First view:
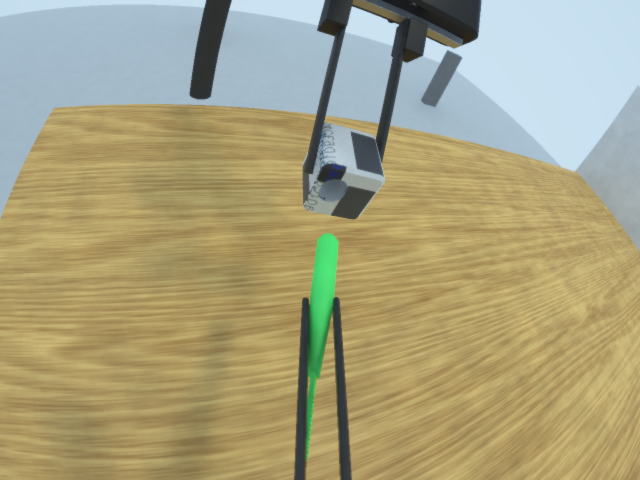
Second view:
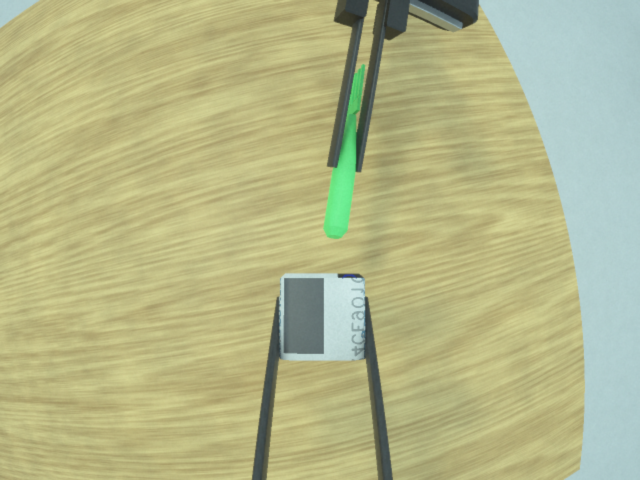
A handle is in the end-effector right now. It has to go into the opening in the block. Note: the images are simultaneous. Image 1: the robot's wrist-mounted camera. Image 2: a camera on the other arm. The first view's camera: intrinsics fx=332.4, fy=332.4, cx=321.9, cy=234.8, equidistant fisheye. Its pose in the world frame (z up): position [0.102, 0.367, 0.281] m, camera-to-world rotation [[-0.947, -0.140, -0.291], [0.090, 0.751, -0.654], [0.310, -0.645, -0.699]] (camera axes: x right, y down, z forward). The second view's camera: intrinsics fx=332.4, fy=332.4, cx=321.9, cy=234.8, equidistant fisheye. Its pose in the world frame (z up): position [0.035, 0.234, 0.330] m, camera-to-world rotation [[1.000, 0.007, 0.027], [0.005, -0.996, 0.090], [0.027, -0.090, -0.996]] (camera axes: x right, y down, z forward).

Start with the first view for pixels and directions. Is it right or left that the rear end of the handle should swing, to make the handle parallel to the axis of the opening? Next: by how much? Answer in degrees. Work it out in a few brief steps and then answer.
Leading end at (328, 238)
50 mm back along its center line: (319, 323)
If it were straight, that would be at (334, 325)
The difference has a component of 14.7 px left
At about 2.1 px/mm, that's 14.7 / 2.1 = 7.0 mm
Its rear end leans asin(7.0 / 50) = 8° that way, so its leading end points right
So: 8° right
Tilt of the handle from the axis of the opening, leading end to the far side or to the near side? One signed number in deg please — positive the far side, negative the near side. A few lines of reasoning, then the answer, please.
If it were straight, the handle would be seen about 57° from end-on
It's seen about 54° from end-on
Its rear end leans 57 - 54 = 3° to the near side, so its leading end points to the far side
So: 3
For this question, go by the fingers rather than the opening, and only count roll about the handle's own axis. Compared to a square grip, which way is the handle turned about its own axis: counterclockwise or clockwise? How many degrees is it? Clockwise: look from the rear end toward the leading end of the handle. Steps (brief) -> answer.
Across its leading end, its midline runs from (322, 238) to (334, 238)
Square in the fingers, that would run from (322, 238) to (334, 238)
So it's rolled about 0°
So: 0°
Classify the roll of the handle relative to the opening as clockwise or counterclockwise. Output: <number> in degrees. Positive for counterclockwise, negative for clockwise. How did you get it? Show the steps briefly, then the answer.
Across its leading end, its midline runs from (322, 238) to (334, 238)
Matched to the opening, that would run from (322, 236) to (334, 240)
So it's rolled about 20° counterclockwise
So: 20
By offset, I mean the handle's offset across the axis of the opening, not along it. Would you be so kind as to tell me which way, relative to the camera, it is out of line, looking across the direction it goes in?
Away from the camera
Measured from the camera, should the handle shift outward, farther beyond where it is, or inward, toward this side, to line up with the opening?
Inward
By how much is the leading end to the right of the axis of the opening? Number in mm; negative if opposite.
-4.6
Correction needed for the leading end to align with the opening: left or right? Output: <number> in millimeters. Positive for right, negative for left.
4.6
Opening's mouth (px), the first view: (332, 191)
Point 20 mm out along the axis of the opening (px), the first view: (335, 219)
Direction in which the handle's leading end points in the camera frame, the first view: [0.09, -0.80, 0.60]
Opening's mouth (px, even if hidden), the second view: (338, 276)
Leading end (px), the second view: (334, 236)
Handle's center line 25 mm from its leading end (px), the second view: (340, 193)
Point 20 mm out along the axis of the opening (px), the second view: (337, 236)
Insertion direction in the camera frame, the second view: [0.00, 0.98, -0.22]
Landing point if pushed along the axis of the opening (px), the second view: (334, 279)
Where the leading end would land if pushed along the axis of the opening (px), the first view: (326, 206)
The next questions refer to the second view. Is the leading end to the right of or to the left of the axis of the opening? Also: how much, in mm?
1.8 mm left
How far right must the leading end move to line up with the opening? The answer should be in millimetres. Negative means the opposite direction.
1.8
